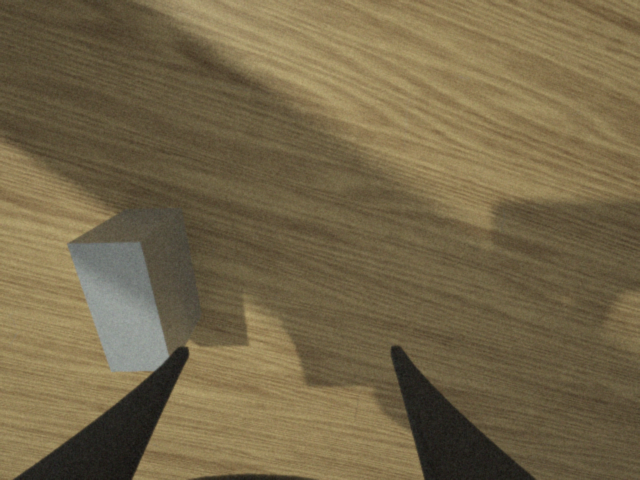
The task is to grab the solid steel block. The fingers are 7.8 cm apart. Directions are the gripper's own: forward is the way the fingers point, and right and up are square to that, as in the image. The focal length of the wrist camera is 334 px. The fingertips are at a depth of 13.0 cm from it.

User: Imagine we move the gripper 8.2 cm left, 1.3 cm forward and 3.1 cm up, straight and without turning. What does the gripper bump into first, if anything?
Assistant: Nothing

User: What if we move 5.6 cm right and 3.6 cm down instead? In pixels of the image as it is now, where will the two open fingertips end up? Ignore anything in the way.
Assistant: [333, 416] and [513, 415]

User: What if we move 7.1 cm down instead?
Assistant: [211, 470] and [377, 469]

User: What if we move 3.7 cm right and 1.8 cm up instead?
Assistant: [284, 312] and [495, 312]

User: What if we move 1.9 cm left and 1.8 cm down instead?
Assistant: [149, 386] and [341, 385]
